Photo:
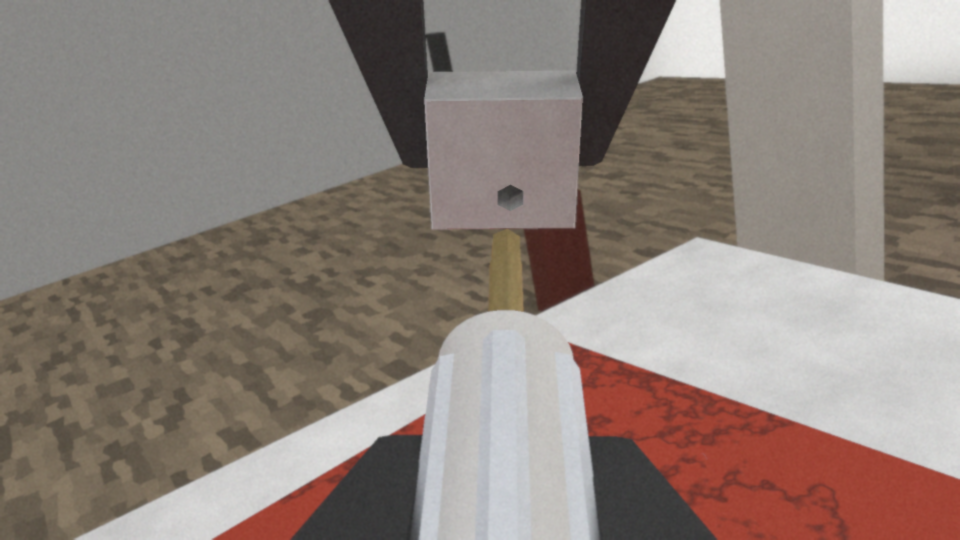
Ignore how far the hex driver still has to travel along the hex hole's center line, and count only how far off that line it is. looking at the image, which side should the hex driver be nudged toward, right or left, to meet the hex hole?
right

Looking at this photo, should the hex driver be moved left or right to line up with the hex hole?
It should be moved right.

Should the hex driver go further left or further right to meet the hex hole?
right

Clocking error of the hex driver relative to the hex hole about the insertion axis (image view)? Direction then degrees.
CW 6 deg

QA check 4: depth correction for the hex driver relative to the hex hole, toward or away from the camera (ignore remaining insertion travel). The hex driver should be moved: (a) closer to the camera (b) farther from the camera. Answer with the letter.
a

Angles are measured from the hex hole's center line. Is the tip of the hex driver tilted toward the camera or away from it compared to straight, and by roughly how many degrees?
Away from the camera, 2°

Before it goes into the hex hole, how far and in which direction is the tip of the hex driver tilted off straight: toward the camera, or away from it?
2° away from the camera

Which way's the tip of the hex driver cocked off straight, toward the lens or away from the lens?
Away
